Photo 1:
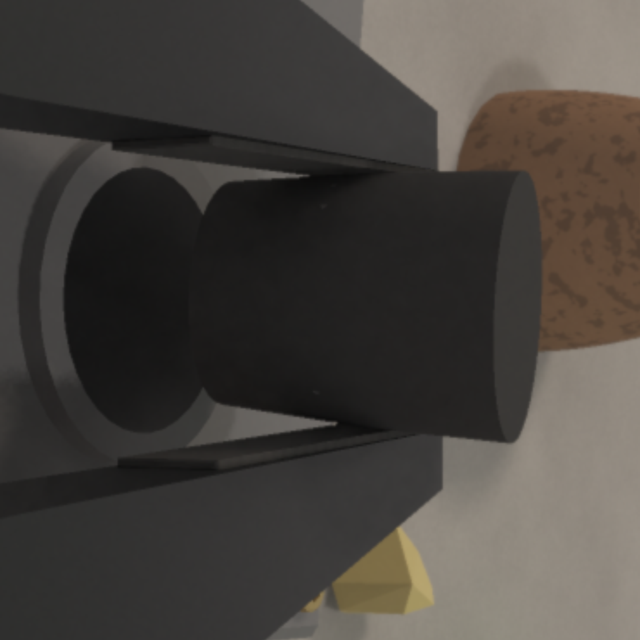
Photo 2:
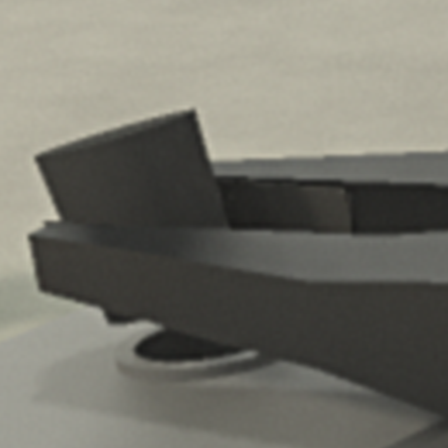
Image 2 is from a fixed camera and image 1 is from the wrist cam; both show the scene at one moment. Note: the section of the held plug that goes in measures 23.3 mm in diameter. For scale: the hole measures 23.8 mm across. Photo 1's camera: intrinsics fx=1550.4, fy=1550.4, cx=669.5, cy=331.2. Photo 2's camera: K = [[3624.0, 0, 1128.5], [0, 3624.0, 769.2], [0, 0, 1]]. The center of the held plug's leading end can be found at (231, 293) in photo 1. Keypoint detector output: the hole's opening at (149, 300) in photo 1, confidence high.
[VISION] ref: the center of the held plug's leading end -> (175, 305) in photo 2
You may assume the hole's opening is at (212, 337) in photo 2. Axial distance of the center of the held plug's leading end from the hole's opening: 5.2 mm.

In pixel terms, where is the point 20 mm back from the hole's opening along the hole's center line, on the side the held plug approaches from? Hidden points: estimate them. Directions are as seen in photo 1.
(351, 300)

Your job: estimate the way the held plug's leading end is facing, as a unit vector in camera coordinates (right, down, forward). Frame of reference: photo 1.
[-1.00, -0.05, 0.07]

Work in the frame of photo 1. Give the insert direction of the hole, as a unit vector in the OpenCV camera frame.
[-0.96, -0.01, 0.27]

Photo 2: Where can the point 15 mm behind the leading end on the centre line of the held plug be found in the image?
(141, 209)

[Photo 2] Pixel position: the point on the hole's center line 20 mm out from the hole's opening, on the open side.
(186, 209)

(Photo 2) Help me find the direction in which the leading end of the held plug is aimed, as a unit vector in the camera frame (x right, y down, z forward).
[0.26, 0.92, 0.29]

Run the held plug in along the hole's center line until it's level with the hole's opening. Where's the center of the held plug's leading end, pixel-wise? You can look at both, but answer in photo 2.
(182, 337)

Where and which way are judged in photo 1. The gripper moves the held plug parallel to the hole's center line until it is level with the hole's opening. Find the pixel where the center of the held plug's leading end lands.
(182, 293)

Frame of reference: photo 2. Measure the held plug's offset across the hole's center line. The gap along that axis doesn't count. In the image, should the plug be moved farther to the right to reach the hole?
Yes

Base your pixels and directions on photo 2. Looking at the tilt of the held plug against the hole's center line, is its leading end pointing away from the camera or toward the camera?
Toward

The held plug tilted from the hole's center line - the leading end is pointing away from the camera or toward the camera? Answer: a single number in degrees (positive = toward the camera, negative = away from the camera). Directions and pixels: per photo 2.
+9

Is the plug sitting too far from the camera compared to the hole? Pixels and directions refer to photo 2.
Yes

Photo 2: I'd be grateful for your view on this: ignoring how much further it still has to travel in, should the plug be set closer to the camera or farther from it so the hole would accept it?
closer

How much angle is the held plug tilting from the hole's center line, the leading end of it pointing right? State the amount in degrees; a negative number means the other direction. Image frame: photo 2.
+7

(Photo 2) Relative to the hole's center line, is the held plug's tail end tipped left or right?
Left

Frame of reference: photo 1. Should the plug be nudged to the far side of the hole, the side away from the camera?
No

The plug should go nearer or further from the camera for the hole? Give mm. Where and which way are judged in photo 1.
Nearer, 5.2 mm.
